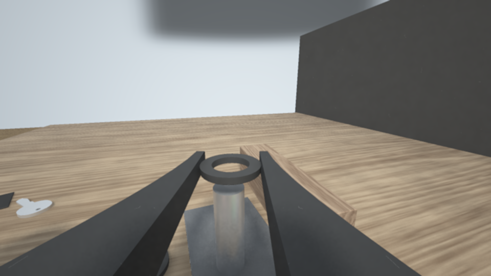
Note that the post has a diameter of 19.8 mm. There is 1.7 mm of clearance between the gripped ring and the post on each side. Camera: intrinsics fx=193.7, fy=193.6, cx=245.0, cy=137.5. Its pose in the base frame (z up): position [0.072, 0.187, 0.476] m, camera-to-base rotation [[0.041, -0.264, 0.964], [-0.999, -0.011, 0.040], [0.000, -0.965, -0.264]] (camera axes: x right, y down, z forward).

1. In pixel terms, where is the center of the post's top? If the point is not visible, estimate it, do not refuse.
[228, 186]
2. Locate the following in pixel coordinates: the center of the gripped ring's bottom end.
[230, 170]
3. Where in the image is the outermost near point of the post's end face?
[228, 195]
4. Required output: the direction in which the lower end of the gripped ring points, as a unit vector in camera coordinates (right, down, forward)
[0.00, 0.96, 0.26]
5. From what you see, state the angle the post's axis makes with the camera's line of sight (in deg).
60.6°
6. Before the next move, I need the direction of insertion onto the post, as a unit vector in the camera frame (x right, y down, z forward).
[0.00, 0.96, 0.26]
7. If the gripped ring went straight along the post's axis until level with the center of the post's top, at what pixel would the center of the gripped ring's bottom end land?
[231, 186]
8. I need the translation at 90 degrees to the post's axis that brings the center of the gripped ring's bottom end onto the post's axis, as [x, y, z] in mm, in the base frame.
[-0.2, 1.6, 0.0]
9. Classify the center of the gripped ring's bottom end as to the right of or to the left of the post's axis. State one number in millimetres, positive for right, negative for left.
1.6
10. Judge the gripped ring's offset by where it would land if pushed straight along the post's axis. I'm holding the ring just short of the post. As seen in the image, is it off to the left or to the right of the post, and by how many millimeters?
To the right, 1.6 mm
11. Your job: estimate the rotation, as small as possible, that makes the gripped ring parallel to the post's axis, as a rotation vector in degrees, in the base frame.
[0, 0, 0]
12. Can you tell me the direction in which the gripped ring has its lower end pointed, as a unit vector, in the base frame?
[0.00, 0.00, -1.00]
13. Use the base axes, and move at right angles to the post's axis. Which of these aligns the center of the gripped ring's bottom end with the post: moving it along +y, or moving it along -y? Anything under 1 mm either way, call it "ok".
+y
